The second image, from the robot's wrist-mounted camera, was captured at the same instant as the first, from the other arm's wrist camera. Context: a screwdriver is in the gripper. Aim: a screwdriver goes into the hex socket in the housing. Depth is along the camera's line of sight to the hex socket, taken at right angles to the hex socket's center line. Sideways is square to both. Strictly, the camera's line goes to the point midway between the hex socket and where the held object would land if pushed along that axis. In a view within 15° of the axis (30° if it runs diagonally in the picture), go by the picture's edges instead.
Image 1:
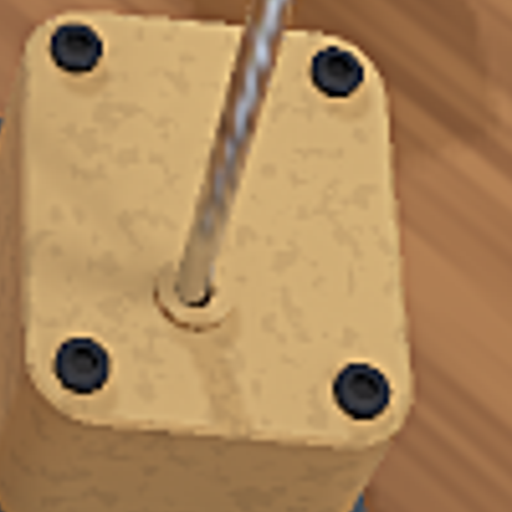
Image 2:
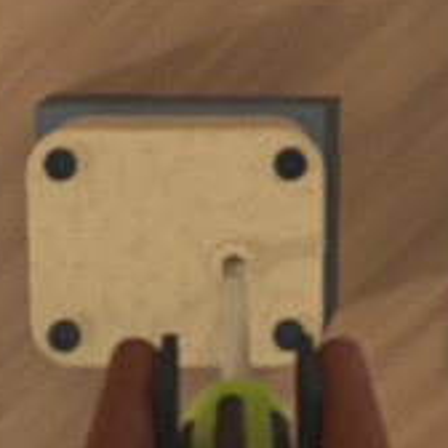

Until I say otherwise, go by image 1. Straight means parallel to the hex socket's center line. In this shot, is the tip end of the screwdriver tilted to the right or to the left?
It's tilted to the right.

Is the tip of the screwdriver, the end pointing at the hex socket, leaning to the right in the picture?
Yes

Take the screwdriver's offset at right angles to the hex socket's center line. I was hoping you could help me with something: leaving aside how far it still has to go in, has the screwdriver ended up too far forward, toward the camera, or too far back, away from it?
forward

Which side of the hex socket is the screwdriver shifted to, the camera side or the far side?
The camera side, 0.9 mm.
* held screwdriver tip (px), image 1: [191, 288]

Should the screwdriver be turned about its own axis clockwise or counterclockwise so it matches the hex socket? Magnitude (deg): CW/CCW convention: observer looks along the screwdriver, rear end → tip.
Hard to tell from this view: probably between 8.0 deg clockwise and 21.0 deg counterclockwise. I'd look again from closer, or from another side.
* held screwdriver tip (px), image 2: [237, 272]
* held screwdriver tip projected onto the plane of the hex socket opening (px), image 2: [237, 270]
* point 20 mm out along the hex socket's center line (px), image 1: [237, 194]
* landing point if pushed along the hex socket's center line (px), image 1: [188, 294]
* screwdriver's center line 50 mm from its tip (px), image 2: [237, 369]
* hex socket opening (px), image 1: [195, 289]
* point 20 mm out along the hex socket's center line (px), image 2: [234, 290]
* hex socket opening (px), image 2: [233, 266]

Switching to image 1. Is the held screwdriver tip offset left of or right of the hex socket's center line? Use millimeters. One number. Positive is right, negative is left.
-0.4
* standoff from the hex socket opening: 1.4 mm
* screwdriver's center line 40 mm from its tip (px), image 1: [250, 79]
